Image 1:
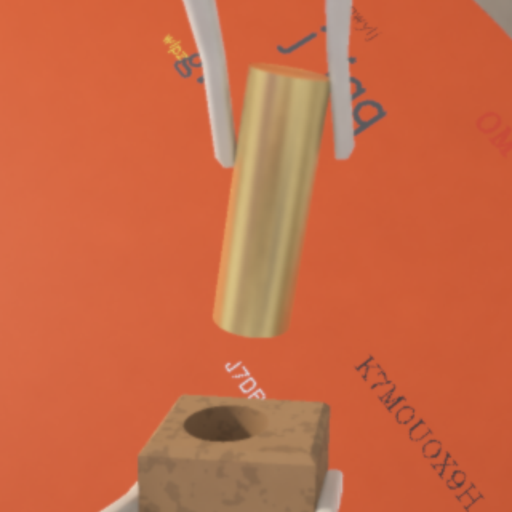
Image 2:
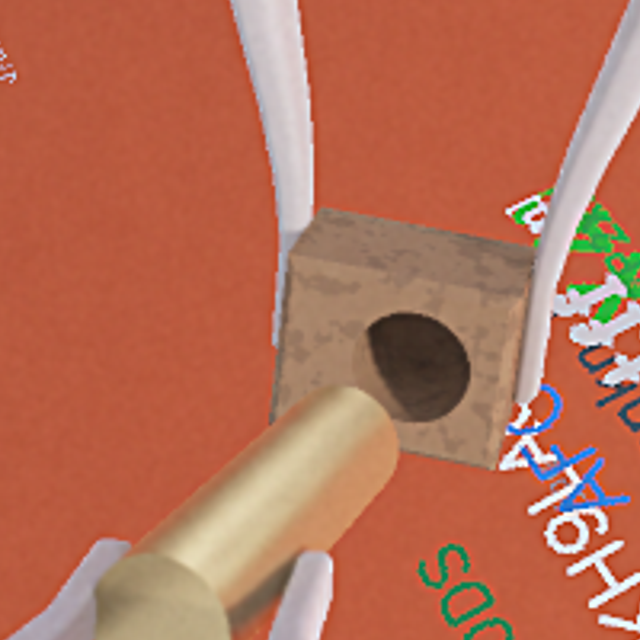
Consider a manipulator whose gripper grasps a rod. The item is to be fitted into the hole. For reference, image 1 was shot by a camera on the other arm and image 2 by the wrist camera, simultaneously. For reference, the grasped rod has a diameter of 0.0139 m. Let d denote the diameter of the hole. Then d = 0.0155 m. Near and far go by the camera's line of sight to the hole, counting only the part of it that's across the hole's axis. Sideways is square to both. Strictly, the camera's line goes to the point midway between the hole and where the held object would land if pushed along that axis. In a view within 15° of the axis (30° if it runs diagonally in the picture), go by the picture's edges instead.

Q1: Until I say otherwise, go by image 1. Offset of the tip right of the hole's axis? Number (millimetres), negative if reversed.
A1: 4
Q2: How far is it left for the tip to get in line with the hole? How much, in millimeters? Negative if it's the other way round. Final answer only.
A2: 4
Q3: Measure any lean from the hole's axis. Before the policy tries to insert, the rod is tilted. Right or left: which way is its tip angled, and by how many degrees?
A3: Left, 7.3 degrees
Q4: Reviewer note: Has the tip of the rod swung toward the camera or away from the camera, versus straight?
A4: The tip has swung 6.8° away from the camera.
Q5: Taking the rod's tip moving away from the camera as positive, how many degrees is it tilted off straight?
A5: 6.8°
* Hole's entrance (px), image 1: [226, 422]
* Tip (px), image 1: [251, 320]
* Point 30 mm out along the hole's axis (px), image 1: [227, 264]
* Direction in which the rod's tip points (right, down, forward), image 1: [-0.19, 0.94, 0.28]
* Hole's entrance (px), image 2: [410, 368]
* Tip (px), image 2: [342, 442]
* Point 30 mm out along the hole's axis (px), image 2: [358, 487]
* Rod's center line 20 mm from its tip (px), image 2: [272, 512]
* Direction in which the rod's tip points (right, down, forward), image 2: [0.28, -0.14, 0.95]
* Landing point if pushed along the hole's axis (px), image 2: [377, 368]
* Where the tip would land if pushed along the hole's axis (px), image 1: [250, 421]
